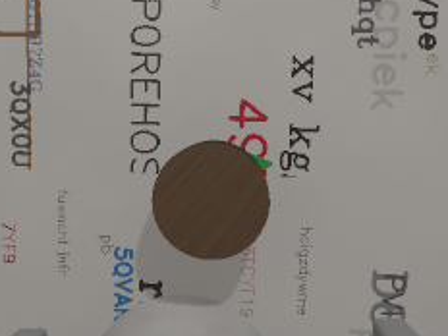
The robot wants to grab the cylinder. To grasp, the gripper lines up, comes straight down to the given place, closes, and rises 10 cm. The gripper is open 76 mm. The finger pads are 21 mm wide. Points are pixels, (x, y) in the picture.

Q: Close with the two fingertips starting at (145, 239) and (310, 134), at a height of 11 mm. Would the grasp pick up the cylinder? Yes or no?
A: Yes
